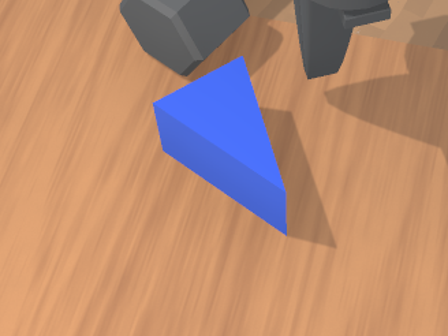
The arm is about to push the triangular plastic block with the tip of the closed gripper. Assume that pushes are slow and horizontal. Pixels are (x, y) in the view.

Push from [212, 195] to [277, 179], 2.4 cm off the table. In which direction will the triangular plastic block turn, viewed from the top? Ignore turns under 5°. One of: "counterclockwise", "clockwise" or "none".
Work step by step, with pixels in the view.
In the view, it goes mostly right.
The center of mass is at [228, 139]. Projected to the push's height, it's at [228, 133].
The push's line passes below the center of mass.
Pushing right, below the center of mass, turns it counterclockwise.
Answer: counterclockwise
